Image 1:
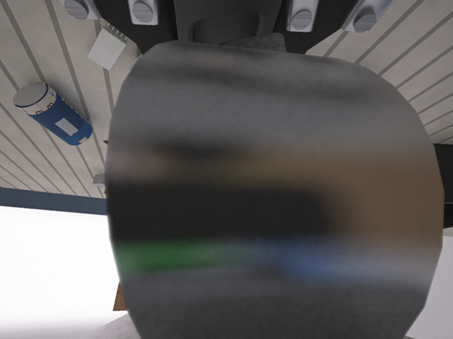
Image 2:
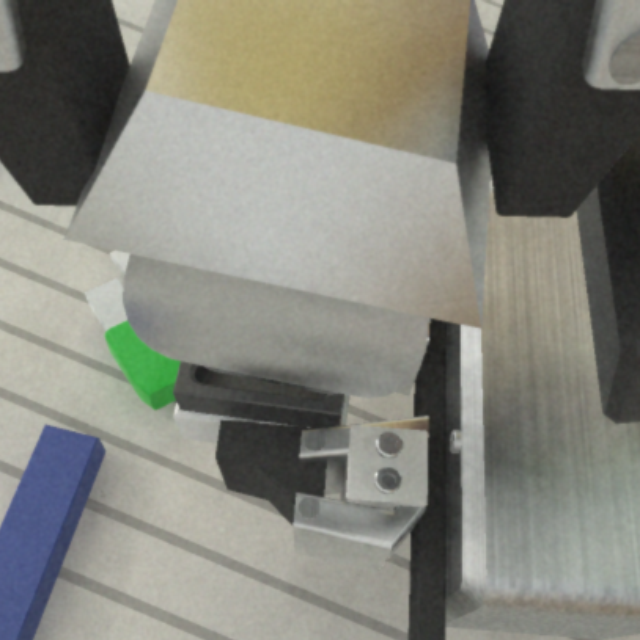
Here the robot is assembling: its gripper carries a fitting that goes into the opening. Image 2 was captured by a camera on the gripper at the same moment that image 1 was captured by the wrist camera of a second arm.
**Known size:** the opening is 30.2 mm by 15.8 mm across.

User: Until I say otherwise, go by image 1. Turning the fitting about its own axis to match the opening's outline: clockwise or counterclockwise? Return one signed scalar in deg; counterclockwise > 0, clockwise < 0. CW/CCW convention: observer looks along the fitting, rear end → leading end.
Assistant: 1

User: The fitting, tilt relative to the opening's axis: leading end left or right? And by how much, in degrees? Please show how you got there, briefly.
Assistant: Leading end at (238, 84)
50 mm back along its center line: (244, 322)
If it were straight, that would be at (240, 314)
The difference has a component of 2.0 px right
At about 6.23 px/mm, that's 2.0 / 6.23 = 0.3 mm
Its rear end leans asin(0.3 / 50) = 0° that way
Answer: 0°

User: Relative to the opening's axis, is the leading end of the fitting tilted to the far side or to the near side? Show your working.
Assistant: If it were straight, the fitting would be seen about 48° from end-on
It's seen about 41° from end-on
Its rear end leans 48 - 41 = 7° to the near side, so its leading end points to the far side
Answer: far side

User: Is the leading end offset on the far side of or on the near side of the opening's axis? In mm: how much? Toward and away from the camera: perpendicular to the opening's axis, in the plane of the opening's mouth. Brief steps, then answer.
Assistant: Image 1: leading end at (238, 84), opening at (221, 65)
Image 2: leading end at (276, 354), opening at (265, 358)
Let g be the gap along the axis, d the offset away from image 1's camera, and s the offset to the right in image 1
s ≈ 4.6 mm
In image 1 it looks 4.0 mm out along the axis: 0.69 g + 0.72 d - 0.04 s = 4.0
In image 2 it looks 2.4 mm across the axis (right is positive): -0.99 d - 0.15 s = 2.4
Solving: g = 9.3 mm, d = -3.1 mm
Answer: 3.1 mm to the near side

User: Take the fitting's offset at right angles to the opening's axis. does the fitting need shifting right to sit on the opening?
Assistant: no

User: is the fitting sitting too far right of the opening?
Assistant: yes

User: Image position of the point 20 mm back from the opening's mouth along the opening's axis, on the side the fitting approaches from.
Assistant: (219, 126)

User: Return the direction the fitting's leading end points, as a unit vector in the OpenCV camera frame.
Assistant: [0.01, -0.89, 0.45]

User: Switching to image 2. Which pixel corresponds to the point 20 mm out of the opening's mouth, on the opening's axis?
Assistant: (259, 303)

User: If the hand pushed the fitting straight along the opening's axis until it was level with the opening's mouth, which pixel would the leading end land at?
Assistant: (278, 376)

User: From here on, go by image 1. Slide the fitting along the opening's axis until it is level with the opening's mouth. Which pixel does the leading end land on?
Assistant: (238, 56)

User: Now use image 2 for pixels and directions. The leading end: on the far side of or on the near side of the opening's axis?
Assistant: near side

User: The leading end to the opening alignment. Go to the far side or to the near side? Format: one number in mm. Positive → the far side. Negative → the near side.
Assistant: 5.0
